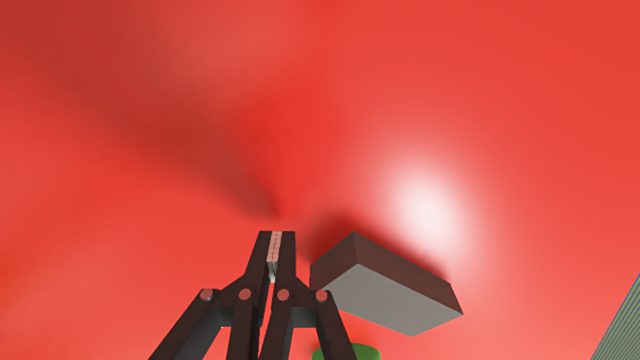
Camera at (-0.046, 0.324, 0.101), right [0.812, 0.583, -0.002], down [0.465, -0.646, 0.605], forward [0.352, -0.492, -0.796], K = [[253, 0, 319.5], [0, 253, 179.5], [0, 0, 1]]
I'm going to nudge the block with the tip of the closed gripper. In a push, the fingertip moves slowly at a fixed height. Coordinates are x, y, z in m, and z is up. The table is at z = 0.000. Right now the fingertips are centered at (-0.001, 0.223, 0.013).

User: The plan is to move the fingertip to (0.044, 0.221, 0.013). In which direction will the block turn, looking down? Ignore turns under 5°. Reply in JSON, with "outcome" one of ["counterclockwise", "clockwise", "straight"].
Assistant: {"outcome": "straight"}

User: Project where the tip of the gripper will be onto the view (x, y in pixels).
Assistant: (343, 272)

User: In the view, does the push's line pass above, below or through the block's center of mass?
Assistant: Through it
